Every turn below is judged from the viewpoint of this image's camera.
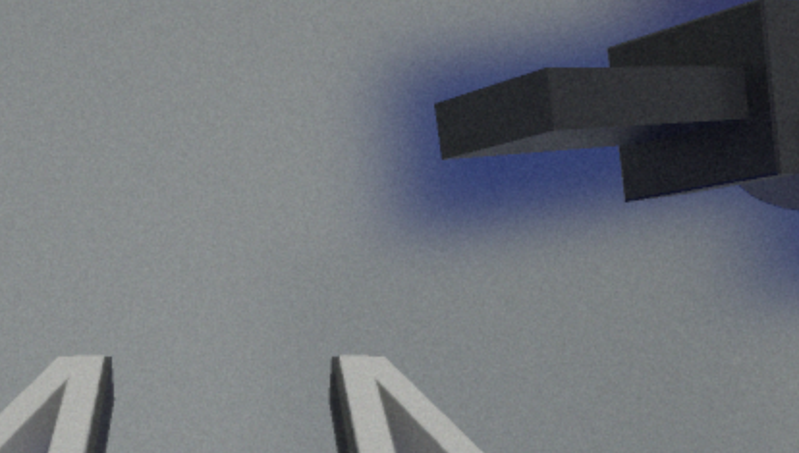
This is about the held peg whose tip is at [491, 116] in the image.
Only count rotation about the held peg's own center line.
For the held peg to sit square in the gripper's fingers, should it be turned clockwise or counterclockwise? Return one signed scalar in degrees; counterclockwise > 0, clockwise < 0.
-22
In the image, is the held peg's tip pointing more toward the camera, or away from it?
toward
